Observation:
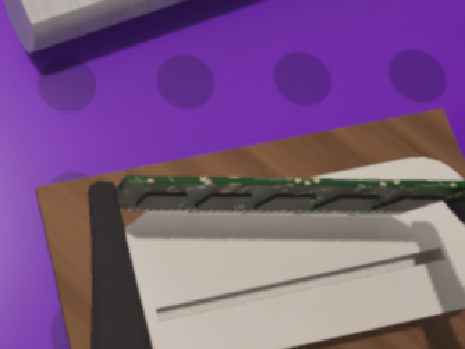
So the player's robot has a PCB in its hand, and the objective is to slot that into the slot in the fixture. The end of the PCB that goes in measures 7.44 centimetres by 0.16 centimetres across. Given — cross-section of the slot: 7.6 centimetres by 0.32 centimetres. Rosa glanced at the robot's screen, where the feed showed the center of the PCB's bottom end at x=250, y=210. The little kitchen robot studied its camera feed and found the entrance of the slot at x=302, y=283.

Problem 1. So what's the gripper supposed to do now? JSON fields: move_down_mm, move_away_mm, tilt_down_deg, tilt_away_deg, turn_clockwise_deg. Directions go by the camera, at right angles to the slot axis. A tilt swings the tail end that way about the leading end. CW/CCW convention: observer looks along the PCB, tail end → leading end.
{"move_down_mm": 20.9, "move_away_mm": 7.2, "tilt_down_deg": 0, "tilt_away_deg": 0, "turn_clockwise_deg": -12}
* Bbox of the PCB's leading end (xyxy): [108, 205, 391, 215]
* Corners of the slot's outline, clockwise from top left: x=155, y=308, x=440, y=247, x=444, y=259, x=159, y=321
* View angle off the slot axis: 26 degrees
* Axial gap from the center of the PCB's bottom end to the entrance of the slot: 4.6 mm
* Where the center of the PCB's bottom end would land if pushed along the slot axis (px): x=243, y=213
